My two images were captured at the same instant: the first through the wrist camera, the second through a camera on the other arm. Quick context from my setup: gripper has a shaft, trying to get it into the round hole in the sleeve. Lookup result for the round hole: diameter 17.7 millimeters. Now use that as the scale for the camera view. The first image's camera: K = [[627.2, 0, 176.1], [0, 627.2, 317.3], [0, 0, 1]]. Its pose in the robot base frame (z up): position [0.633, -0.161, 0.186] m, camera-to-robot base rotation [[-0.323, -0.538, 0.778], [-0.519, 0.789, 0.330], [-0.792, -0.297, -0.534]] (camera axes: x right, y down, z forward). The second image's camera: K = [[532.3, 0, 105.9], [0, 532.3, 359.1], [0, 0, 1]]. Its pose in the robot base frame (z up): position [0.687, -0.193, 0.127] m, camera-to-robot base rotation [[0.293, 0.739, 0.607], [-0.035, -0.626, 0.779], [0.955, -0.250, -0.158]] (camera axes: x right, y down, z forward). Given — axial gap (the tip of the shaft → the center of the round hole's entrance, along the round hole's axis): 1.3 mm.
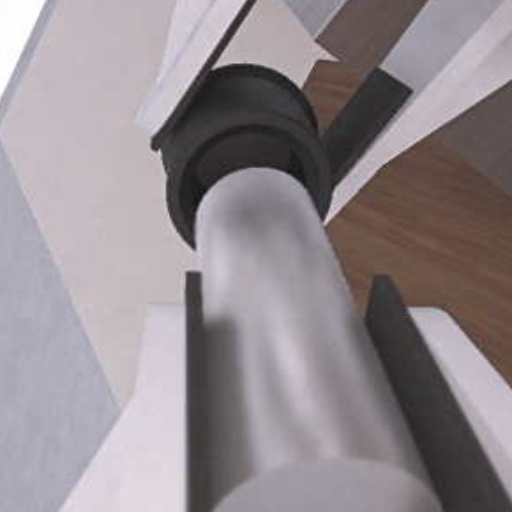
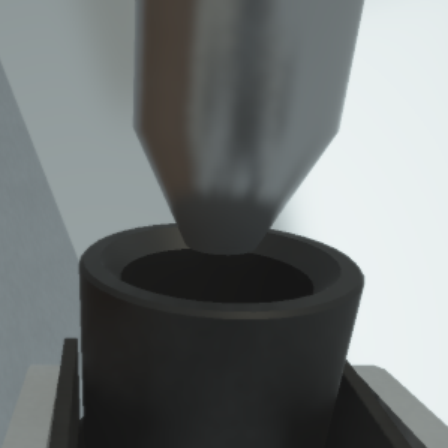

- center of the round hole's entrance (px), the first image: (249, 195)
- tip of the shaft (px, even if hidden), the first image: (249, 197)
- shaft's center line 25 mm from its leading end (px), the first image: (267, 281)
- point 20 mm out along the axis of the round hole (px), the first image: (262, 257)
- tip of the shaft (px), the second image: (220, 244)
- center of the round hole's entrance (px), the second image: (216, 257)
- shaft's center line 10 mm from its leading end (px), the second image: (232, 124)
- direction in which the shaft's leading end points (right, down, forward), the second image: [0.00, 0.87, 0.49]
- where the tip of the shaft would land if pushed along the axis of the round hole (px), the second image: (218, 257)
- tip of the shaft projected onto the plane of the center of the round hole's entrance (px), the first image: (248, 194)

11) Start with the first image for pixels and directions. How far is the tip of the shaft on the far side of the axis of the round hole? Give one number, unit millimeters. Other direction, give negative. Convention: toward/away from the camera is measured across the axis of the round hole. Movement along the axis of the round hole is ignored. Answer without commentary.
-0.2

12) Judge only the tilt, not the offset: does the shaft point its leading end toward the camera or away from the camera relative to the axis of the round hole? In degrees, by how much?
0 deg

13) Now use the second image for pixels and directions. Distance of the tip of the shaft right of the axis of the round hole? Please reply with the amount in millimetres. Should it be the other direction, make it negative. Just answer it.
0.2

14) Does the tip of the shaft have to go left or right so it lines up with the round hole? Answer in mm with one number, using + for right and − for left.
-0.2

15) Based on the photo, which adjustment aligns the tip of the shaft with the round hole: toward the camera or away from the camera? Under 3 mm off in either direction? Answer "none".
none
